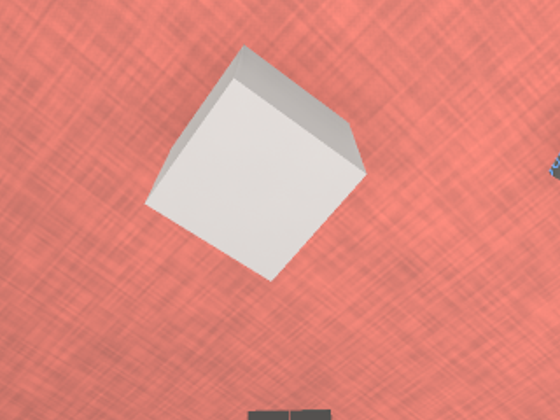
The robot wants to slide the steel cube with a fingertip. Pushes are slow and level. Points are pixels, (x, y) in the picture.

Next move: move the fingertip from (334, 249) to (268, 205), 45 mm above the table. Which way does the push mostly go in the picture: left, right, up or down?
left

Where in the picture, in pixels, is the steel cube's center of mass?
(257, 159)

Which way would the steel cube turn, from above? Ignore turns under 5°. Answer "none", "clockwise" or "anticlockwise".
clockwise
